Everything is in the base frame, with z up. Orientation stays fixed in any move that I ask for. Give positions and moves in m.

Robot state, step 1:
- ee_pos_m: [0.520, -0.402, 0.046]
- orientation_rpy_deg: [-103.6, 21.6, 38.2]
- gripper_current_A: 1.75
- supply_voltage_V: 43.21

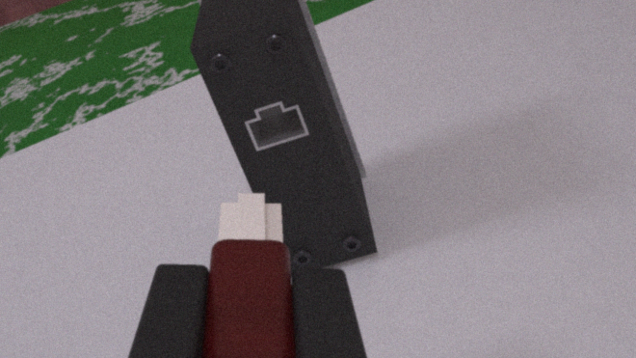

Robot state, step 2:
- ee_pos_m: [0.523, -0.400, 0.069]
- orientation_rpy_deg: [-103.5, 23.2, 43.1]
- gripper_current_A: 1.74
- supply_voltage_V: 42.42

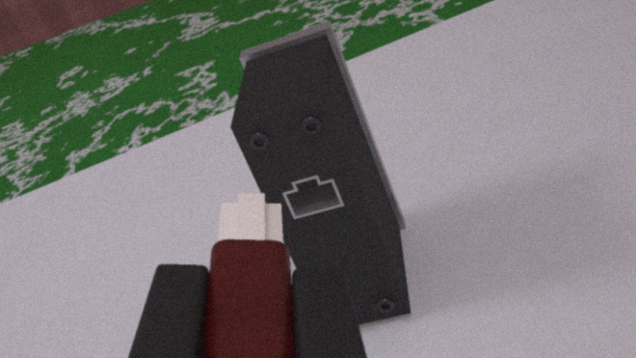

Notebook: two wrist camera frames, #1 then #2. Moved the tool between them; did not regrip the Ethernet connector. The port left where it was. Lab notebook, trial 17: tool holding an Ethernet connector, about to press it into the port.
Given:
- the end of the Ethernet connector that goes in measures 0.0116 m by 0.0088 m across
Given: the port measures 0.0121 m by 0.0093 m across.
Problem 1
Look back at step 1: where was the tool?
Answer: [0.520, -0.402, 0.046]
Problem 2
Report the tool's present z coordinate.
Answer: 0.069
